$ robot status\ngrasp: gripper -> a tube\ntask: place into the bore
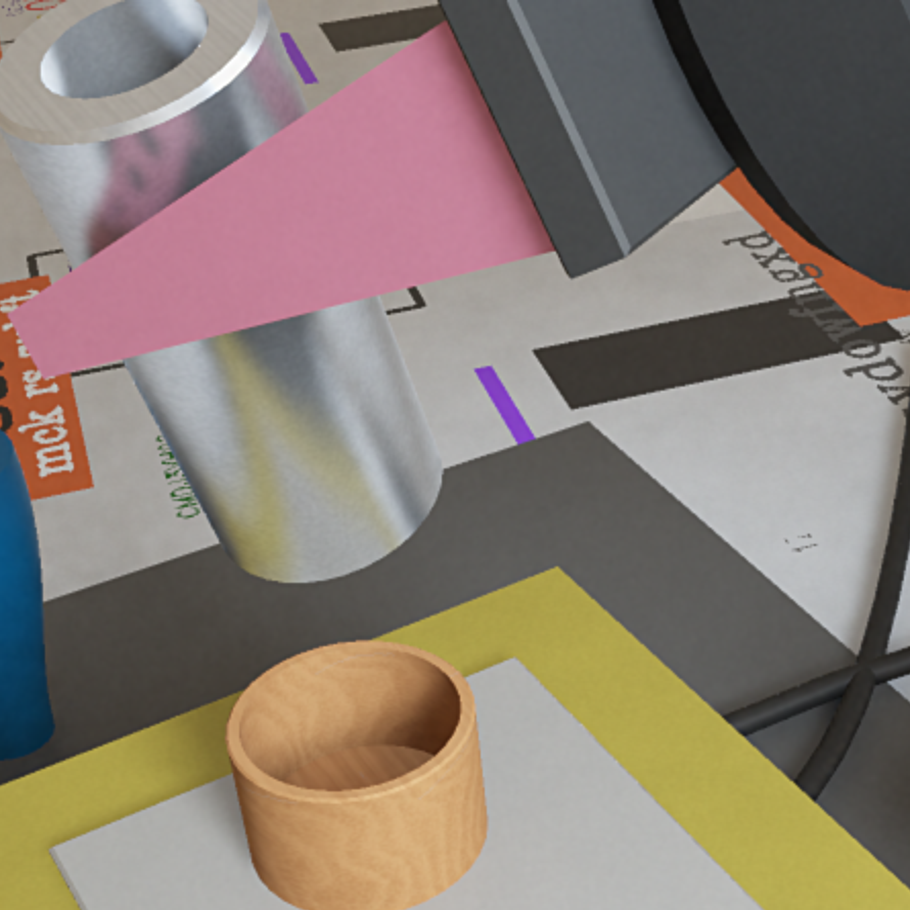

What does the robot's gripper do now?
Tilt the tube's upper end 12° right and 11° to the far side, pivoting on its tip. Shift the tube 1.8 mm left and 3.4 mm to the near side. Then slide it straight in.
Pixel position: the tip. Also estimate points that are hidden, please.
(328, 492)
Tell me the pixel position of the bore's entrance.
(350, 715)
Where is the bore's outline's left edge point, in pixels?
(239, 734)
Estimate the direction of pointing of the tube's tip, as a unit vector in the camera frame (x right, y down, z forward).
[0.22, 0.64, 0.74]
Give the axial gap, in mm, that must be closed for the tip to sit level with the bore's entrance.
35.1 mm
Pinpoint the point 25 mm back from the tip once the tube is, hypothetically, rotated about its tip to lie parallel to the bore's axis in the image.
(301, 322)
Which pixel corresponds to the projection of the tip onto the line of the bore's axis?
(316, 508)
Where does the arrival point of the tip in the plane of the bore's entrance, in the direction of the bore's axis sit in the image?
(360, 698)
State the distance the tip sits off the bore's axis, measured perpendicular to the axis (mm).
3.9
